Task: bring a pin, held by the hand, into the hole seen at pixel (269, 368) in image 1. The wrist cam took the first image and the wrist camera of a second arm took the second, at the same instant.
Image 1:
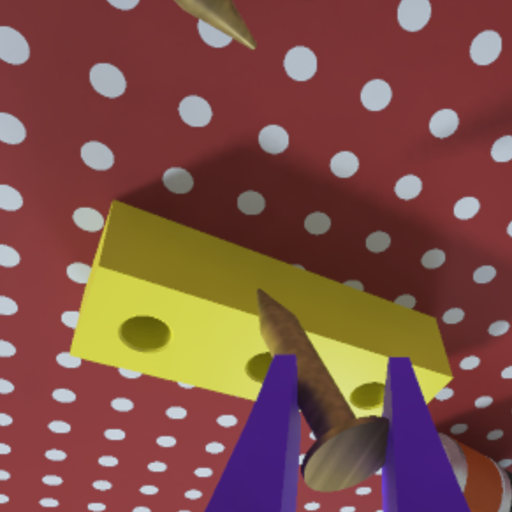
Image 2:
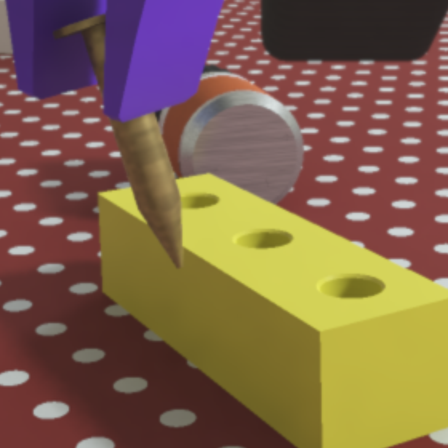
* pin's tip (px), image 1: (258, 291)
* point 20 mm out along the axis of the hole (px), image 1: (273, 461)
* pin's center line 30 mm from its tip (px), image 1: (340, 435)
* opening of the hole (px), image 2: (262, 238)
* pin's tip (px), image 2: (180, 267)
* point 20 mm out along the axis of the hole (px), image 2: (259, 101)
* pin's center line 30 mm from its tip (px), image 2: (108, 44)
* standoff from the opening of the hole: 2.3 mm
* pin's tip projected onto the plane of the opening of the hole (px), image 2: (180, 284)
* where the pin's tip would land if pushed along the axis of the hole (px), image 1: (258, 281)
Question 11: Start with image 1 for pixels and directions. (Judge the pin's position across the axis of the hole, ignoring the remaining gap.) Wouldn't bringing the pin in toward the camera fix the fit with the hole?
No
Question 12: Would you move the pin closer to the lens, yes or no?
No
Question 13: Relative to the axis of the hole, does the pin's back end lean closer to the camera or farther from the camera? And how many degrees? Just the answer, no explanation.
closer, 3°
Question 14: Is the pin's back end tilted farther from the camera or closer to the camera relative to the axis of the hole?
closer
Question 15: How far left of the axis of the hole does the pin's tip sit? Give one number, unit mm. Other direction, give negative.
1.2
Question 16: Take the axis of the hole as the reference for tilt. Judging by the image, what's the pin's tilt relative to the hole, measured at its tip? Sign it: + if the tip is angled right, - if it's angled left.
-18°
